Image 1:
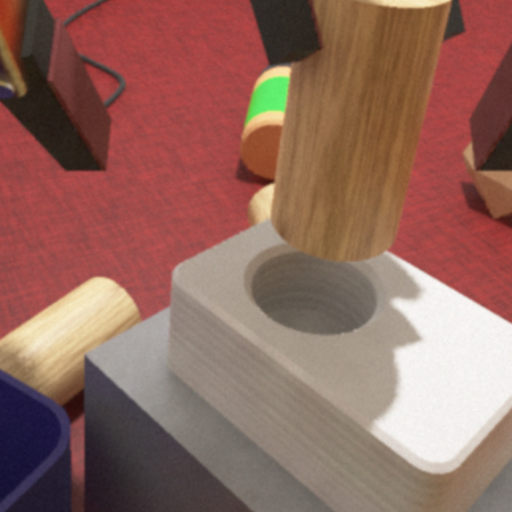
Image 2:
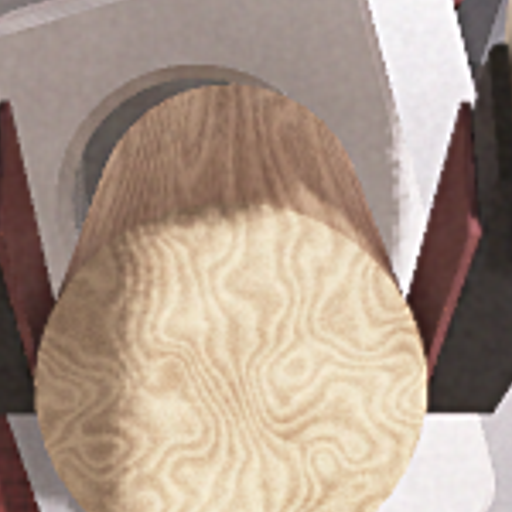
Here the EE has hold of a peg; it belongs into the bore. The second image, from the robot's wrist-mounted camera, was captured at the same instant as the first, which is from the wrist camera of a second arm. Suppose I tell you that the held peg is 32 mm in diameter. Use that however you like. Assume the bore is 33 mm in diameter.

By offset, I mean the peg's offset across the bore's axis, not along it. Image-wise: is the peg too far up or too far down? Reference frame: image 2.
Too far up
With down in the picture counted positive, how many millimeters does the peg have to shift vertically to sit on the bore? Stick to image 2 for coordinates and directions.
2.1 mm
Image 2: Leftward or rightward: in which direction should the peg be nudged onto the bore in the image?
Leftward
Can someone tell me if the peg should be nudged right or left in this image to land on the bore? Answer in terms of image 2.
It should be nudged left.
